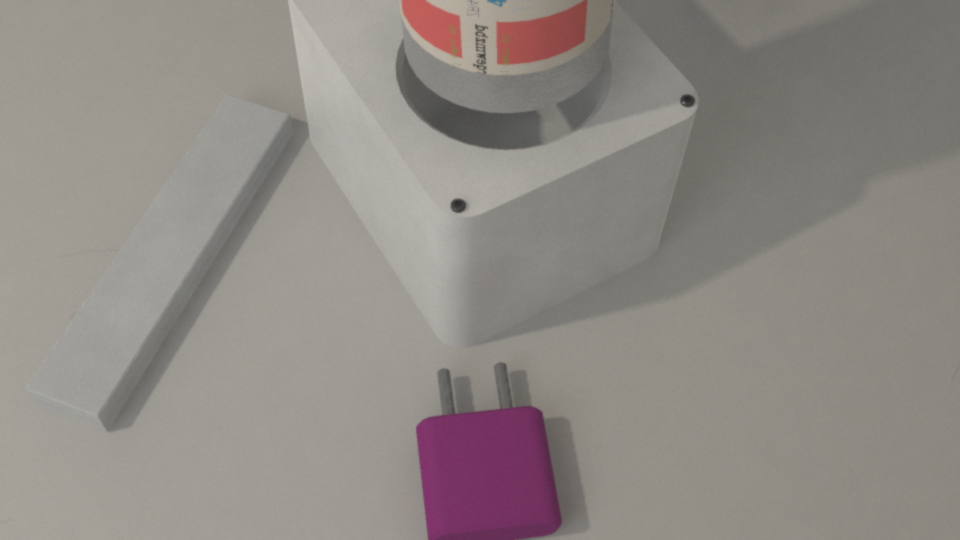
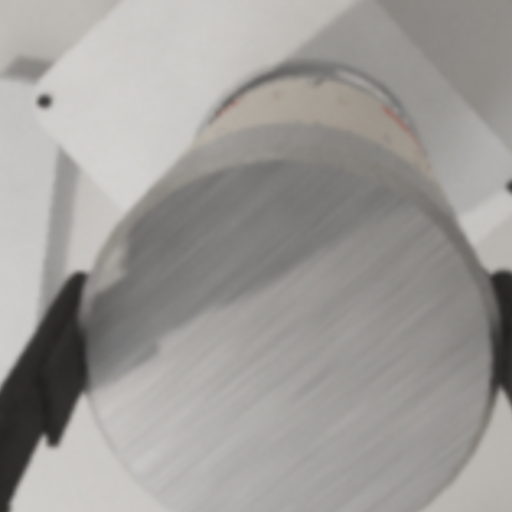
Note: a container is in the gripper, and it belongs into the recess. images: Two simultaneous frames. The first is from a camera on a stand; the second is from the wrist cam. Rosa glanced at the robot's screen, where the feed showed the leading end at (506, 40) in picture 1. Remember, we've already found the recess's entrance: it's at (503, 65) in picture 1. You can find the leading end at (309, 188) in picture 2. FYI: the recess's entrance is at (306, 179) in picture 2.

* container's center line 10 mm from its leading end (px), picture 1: (506, 16)
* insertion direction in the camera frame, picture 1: [-0.03, 0.55, 0.84]
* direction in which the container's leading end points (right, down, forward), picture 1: [0.03, 0.56, 0.83]
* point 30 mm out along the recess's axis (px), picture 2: (309, 203)
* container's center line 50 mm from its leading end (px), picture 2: (302, 236)
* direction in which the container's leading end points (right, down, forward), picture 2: [0.09, -0.15, 0.98]
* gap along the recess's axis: 11.2 mm
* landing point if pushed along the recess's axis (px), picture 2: (308, 179)
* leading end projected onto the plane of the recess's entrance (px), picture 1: (505, 66)

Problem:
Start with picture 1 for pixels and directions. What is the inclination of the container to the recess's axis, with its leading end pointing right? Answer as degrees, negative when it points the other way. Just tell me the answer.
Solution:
+3.0

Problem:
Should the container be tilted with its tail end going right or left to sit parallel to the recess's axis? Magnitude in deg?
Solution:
right, 3.0°

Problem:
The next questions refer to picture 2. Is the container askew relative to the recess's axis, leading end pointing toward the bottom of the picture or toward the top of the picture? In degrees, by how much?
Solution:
down, 0.3°
